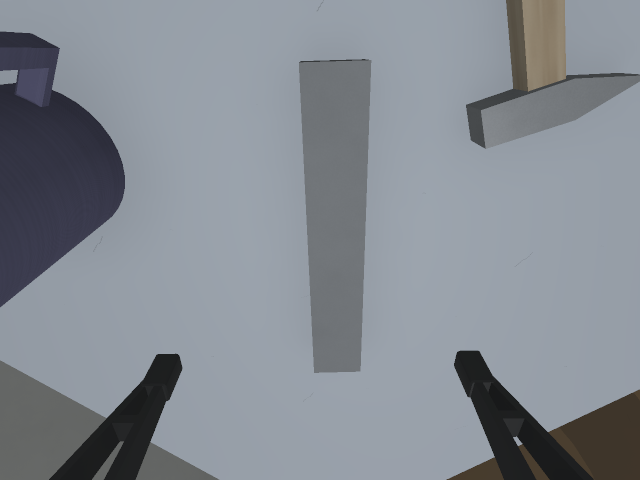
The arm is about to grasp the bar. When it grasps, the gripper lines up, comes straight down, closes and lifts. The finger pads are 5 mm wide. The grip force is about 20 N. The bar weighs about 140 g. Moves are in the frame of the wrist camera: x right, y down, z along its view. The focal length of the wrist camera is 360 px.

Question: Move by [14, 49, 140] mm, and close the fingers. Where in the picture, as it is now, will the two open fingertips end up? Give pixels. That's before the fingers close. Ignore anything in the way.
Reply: [271, 363] and [404, 362]

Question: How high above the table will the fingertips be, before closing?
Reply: 7 mm

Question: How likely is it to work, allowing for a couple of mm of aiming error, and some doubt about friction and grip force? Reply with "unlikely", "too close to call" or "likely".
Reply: unlikely
